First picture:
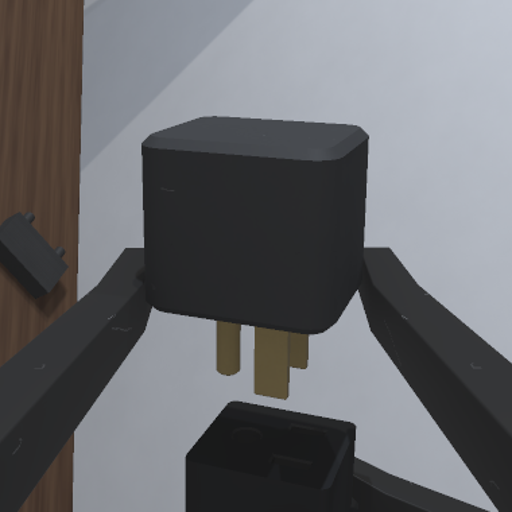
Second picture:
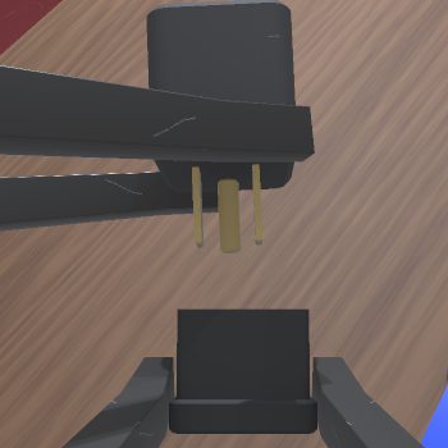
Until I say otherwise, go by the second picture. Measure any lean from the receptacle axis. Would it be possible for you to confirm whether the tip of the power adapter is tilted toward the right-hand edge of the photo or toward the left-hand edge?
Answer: It is tilted toward the right-hand edge.

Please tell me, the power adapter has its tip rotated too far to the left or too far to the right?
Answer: Too far to the right.

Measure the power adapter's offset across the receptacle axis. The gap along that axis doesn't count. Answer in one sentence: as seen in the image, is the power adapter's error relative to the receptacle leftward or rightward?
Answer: Its error is leftward.

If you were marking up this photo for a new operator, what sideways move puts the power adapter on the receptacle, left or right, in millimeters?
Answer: Right, 2.9 mm

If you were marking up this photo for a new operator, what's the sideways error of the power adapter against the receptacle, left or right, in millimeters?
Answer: Left, 2.9 mm

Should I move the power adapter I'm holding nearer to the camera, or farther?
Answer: I should move it nearer.

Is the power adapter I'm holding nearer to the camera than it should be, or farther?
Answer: It's farther than it should be.
